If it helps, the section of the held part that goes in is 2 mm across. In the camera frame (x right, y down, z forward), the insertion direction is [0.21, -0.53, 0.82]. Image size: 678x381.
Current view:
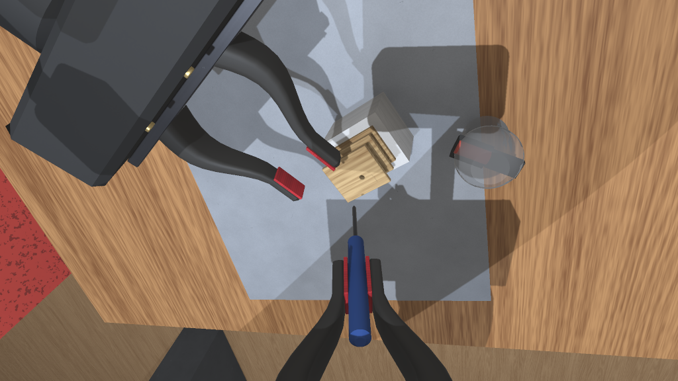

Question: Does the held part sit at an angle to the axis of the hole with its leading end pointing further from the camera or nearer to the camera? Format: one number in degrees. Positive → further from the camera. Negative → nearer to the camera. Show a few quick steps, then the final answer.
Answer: Leading end at (354, 205)
50 mm back along its center line: (356, 258)
If it were straight, that would be at (330, 273)
The difference has a component of 20.0 px nearer to the camera
At about 1.78 px/mm, that's 20.0 / 1.78 = 11.2 mm
Its tail end leans asin(11.2 / 50) = 13° that way, so its leading end points further from the camera
Answer: 13

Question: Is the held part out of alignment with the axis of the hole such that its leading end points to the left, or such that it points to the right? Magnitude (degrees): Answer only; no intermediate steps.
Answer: left, 9°

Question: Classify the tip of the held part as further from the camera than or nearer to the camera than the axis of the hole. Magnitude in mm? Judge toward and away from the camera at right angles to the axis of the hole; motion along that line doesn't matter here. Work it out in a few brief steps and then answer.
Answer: Leading end at (354, 205), hole at (361, 177)
Gap along the axis ≈ 26.8 mm
Pushed straight in, it lands at (363, 178)
Its miss has a component of 0.7 px further from the camera
Scale that way ≈ 1.5 px/mm
Offset = 0.7 / 1.5 = 0.5 mm
Answer: further, 0.5 mm
